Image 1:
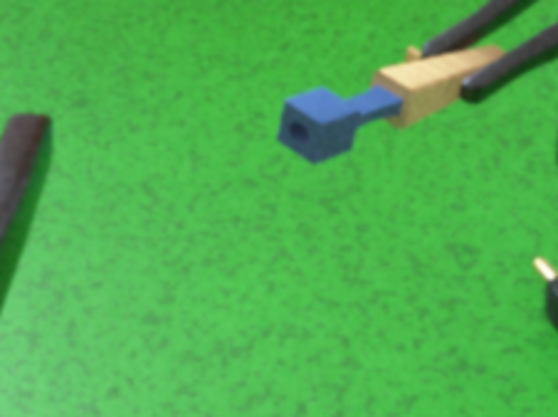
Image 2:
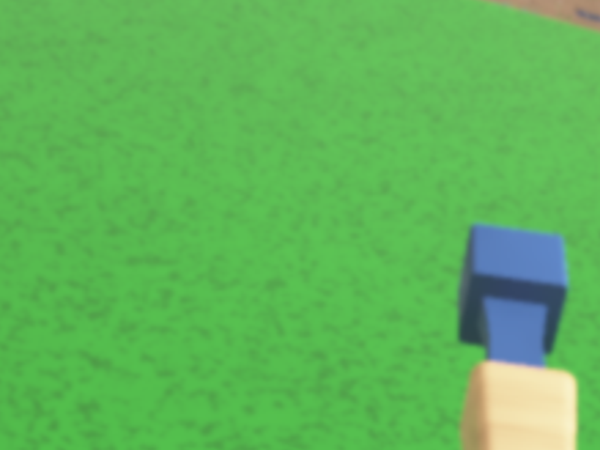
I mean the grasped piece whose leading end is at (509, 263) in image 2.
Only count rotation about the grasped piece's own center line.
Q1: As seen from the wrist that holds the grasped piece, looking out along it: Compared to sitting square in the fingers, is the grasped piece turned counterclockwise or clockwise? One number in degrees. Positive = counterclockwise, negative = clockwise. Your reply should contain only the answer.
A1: -9

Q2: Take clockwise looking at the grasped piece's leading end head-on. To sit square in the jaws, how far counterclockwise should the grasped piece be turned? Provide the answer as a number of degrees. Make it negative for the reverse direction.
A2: -9
